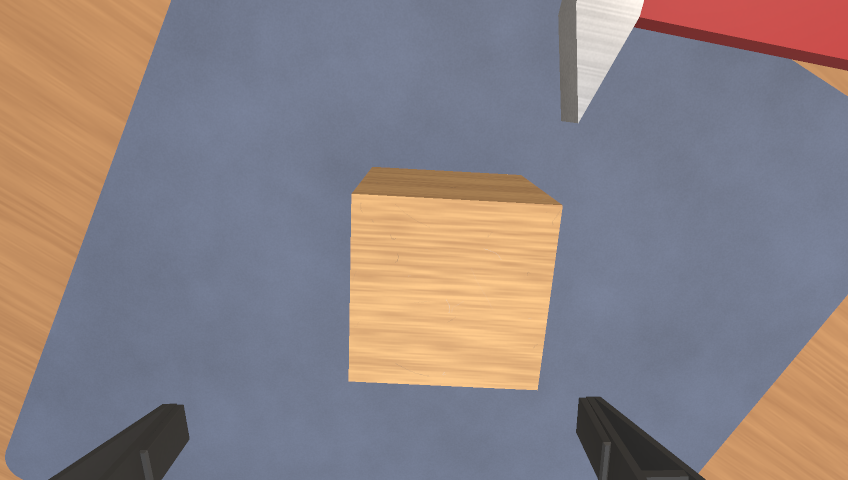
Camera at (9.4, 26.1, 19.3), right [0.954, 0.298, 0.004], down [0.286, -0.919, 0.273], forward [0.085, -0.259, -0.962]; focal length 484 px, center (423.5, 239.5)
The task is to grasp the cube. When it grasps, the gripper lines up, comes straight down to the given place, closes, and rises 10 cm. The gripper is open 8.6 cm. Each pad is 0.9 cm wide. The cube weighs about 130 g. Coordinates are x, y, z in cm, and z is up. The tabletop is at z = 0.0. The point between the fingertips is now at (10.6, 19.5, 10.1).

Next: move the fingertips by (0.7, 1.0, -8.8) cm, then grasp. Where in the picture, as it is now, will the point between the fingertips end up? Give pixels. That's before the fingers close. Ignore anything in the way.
(424, 260)

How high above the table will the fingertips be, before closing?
1.3 cm

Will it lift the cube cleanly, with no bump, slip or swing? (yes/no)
yes

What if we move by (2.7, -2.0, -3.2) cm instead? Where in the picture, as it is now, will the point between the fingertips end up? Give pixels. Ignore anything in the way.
(460, 429)

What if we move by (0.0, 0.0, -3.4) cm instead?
(391, 344)
